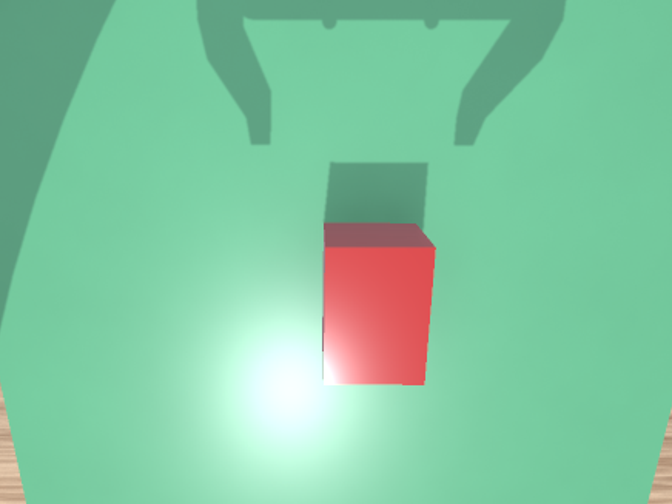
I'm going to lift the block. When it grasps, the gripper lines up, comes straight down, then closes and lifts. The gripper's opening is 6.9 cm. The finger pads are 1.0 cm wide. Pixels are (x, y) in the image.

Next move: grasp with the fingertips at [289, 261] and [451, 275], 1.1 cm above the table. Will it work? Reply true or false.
true
